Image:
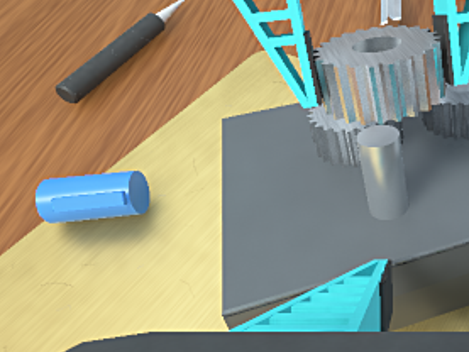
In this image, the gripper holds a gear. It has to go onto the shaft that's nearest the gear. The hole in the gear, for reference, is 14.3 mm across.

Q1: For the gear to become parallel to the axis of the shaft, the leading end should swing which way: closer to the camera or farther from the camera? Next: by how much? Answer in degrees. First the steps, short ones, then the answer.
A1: Leading end at (385, 96)
10 mm back along its center line: (380, 65)
If it were straight, that would be at (381, 66)
The difference has a component of 0.7 px farther from the camera
At about 1.32 px/mm, that's 0.7 / 1.32 = 0.5 mm
Its rear end leans asin(0.5 / 10) = 3° that way, so its leading end points closer to the camera
Answer: Farther, 3 degrees
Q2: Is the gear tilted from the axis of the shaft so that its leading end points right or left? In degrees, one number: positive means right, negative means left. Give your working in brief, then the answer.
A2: Leading end at (385, 96)
10 mm back along its center line: (380, 65)
If it were straight, that would be at (381, 66)
The difference has a component of 0.6 px left
At about 3.39 px/mm, that's 0.6 / 3.39 = 0.2 mm
Its rear end leans asin(0.2 / 10) = 1° that way, so its leading end points right
Answer: +1
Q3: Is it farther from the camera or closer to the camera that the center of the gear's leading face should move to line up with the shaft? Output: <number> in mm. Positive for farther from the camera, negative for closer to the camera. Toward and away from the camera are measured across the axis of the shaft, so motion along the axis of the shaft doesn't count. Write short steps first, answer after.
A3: Leading end at (385, 96), shaft at (377, 135)
Gap along the axis ≈ 12.9 mm
Pushed straight on, it lands at (390, 133)
Its miss has a component of 0.9 px farther from the camera
Scale that way ≈ 1.56 px/mm
Offset = 0.9 / 1.56 = 0.6 mm
Answer: -0.6
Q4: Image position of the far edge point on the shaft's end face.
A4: (376, 125)
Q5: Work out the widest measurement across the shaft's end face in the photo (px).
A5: 44 px
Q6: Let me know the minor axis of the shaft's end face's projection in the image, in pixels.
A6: 22 px
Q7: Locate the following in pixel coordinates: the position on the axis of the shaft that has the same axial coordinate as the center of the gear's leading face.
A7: (372, 99)
